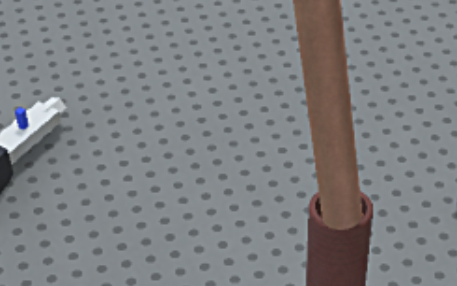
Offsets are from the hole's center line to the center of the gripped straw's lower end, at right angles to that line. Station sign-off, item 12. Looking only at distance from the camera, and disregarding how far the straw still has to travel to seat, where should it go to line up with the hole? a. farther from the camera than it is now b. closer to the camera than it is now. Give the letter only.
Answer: a
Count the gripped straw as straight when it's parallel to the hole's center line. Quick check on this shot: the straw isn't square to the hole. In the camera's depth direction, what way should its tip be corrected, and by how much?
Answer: Away from the camera, 4.1°
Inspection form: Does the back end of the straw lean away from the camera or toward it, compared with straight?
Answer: The back end leans 4.1° away from the camera.
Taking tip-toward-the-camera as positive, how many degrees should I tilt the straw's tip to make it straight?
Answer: -4.1 degrees
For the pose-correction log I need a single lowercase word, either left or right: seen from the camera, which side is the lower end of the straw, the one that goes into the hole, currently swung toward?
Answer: right
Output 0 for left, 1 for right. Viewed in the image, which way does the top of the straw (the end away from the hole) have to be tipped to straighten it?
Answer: 1
